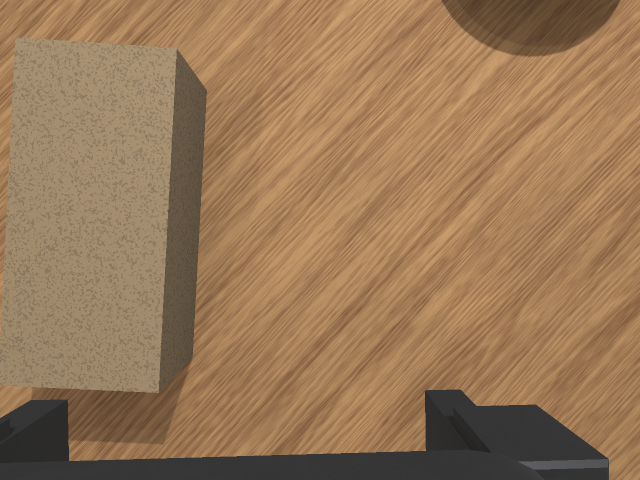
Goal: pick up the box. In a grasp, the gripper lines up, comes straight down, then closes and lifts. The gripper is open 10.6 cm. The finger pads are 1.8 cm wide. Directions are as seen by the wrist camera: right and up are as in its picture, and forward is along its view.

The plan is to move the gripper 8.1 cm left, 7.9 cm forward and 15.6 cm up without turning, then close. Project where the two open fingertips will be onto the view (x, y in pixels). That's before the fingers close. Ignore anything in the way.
(5, 36) and (221, 36)

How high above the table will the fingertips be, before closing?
3.7 cm

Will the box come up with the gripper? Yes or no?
No
